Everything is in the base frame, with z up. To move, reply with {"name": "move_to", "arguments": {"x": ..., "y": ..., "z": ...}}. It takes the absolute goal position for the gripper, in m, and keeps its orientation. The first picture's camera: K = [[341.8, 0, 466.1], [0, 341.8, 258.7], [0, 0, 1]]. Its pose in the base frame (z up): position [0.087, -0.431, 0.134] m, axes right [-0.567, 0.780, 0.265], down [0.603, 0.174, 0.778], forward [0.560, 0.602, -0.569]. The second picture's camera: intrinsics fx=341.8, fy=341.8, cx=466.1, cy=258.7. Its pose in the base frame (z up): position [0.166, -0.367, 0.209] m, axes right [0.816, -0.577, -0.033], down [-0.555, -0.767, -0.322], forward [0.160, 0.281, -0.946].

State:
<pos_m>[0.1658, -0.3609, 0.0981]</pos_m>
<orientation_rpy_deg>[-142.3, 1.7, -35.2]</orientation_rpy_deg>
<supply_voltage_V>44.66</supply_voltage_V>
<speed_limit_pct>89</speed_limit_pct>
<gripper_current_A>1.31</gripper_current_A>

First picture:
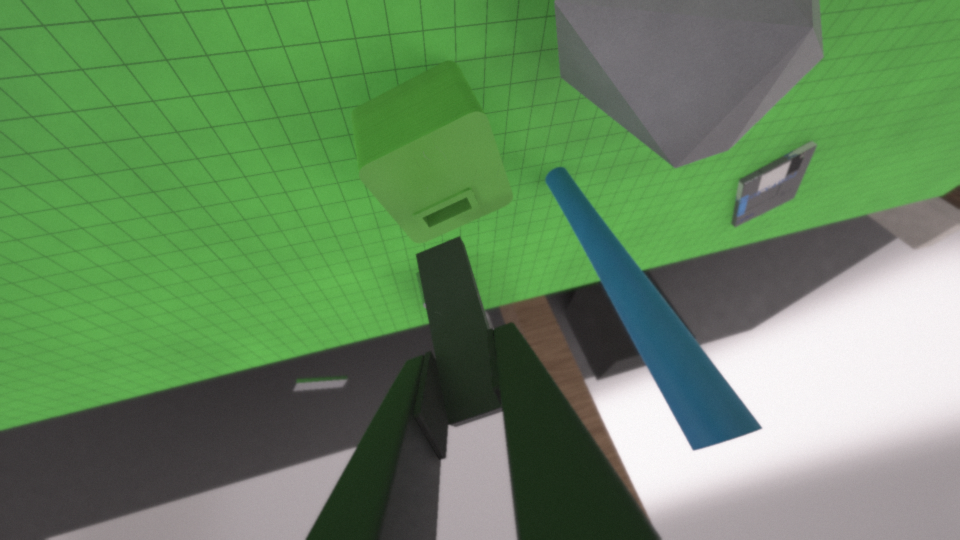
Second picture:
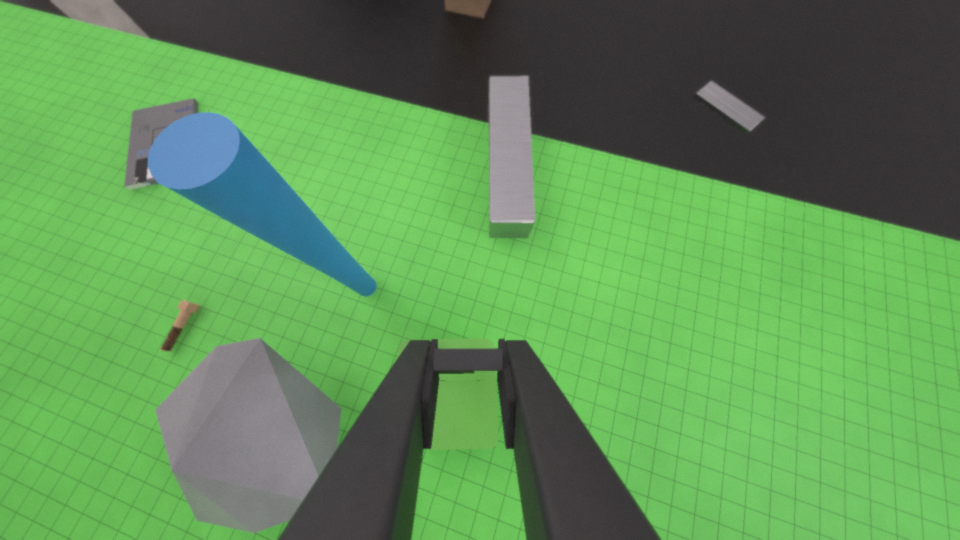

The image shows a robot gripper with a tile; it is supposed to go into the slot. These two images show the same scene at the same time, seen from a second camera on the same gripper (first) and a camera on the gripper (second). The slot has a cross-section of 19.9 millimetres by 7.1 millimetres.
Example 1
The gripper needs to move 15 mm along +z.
{"name": "move_to", "arguments": {"x": 0.1658, "y": -0.3609, "z": 0.1131}}
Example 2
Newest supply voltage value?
44.66 V
